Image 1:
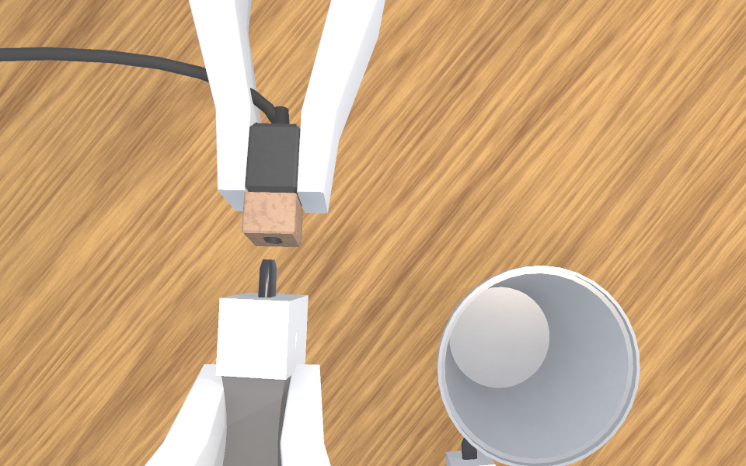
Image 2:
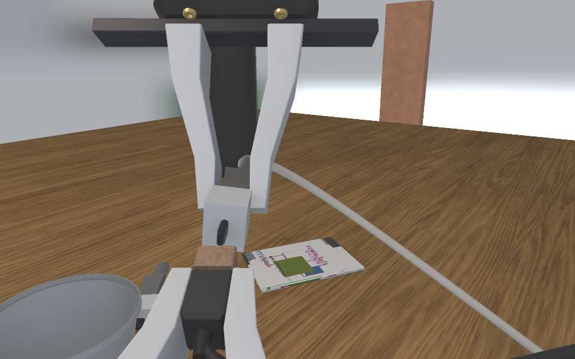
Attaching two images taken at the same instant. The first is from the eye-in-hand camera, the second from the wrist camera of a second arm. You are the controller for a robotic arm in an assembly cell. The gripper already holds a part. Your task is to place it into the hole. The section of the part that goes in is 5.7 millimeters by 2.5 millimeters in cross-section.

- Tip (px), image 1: [268, 259]
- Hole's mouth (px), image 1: [273, 240]
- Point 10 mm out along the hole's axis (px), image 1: [270, 287]
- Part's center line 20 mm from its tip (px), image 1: [264, 360]
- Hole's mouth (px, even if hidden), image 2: [219, 262]
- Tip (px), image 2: [220, 239]
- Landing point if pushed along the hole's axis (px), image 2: [217, 251]
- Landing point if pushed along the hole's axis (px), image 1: [270, 235]
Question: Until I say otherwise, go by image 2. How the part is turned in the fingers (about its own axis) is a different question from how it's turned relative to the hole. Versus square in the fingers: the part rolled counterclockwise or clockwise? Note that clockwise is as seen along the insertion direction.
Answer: Counterclockwise
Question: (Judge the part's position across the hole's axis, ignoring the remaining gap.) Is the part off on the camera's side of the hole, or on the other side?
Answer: the camera's side
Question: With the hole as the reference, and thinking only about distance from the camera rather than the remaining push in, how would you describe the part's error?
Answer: Closer to the camera than the target
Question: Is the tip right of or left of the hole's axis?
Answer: Left
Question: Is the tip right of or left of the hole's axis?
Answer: Left
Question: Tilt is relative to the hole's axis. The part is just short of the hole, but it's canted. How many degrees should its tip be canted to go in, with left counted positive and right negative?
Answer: -3°
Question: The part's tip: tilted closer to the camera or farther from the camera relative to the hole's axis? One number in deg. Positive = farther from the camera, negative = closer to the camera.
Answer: -10
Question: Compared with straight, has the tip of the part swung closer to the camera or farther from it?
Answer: closer
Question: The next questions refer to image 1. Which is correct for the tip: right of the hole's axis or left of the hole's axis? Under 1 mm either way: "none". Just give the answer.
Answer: none
